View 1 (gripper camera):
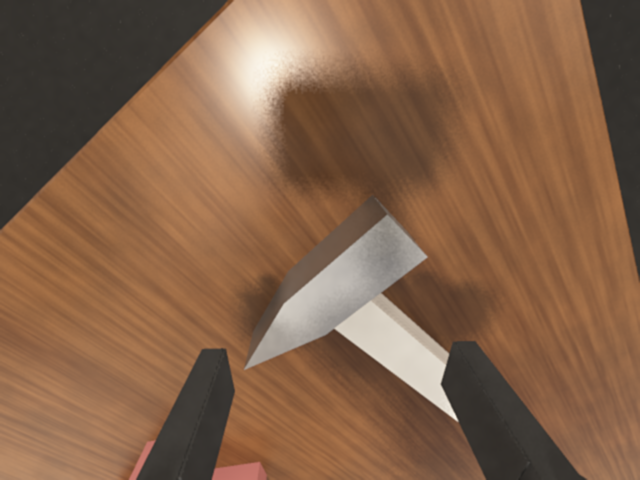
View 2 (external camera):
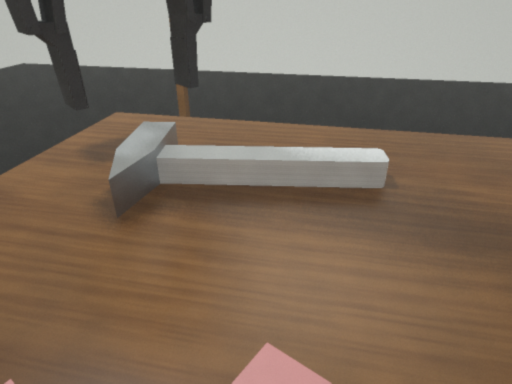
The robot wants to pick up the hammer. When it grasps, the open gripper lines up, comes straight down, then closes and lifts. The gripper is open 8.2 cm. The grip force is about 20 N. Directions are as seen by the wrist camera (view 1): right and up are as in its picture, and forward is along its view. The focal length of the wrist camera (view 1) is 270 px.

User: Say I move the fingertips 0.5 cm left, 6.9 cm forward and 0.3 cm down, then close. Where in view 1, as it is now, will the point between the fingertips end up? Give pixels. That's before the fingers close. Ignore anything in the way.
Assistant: [323, 320]

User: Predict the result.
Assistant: A finger hits the hammer on the way in.
